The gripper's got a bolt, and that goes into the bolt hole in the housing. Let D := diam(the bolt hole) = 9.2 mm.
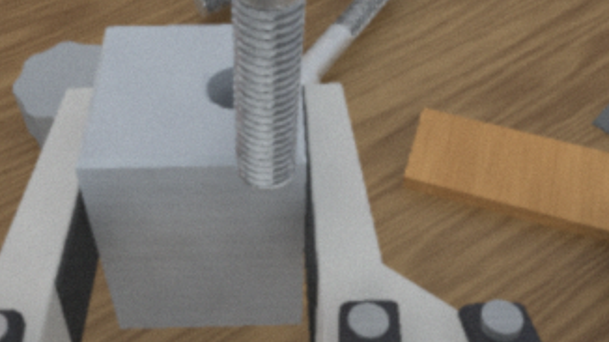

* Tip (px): [265, 167]
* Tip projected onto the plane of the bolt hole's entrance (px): [265, 169]
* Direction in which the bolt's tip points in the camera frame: [-0.03, 0.72, 0.70]
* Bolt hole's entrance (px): [237, 84]

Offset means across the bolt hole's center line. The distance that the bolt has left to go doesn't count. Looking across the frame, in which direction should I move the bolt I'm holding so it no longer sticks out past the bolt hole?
To the left.

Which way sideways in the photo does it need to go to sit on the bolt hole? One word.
left
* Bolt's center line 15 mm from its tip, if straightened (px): [263, 83]
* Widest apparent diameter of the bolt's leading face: 58 px
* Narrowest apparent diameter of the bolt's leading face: 45 px
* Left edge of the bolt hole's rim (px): [205, 85]

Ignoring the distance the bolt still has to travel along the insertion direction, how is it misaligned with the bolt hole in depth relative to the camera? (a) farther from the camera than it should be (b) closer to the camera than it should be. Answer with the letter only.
b

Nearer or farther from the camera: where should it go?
farther
